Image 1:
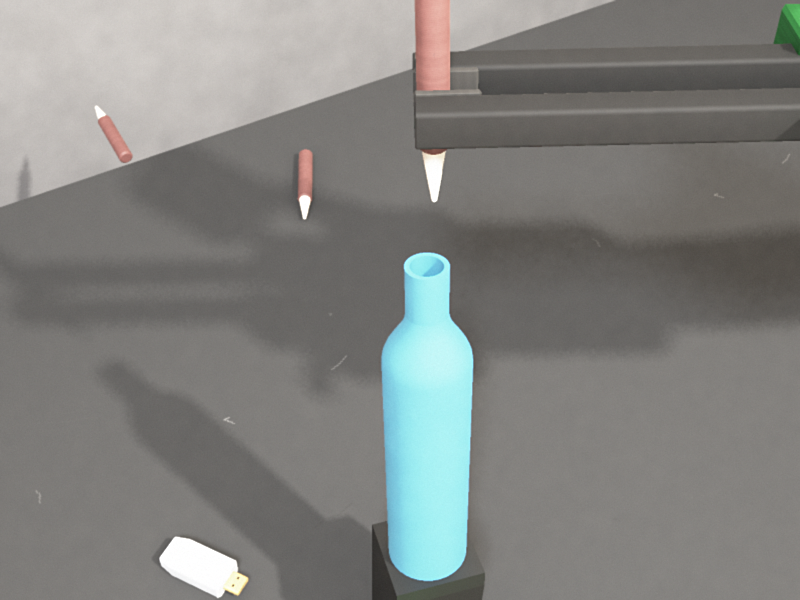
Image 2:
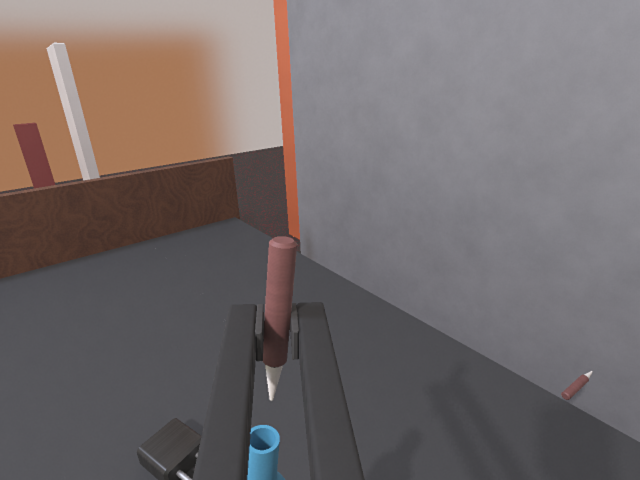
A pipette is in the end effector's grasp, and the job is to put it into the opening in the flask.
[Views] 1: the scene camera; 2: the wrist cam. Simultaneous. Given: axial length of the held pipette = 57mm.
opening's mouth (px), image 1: (426, 266)
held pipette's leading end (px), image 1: (434, 200)
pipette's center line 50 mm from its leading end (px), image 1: (432, 14)
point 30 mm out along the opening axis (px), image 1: (426, 170)
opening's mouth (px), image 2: (262, 438)
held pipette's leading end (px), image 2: (271, 399)
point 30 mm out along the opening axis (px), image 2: (266, 369)
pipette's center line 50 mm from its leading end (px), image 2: (281, 261)
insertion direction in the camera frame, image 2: [-0.09, 0.93, 0.34]
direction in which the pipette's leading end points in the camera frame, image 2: [-0.10, 0.94, 0.33]
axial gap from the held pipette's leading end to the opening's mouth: 20 mm
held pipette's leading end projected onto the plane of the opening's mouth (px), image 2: (268, 443)
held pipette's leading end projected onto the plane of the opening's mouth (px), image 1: (434, 261)
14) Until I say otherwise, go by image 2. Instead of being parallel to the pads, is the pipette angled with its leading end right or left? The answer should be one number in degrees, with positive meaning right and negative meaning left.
-4
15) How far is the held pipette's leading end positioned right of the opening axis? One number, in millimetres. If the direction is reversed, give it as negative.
2
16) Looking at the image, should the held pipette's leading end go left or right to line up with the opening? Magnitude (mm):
left, 2 mm
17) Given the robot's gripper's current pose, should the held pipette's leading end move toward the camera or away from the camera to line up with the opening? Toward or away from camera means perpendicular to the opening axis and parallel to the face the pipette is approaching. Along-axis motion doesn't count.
away
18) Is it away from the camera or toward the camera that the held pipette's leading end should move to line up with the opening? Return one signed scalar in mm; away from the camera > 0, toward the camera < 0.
2
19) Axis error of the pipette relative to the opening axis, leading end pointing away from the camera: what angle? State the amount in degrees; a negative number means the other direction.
-1
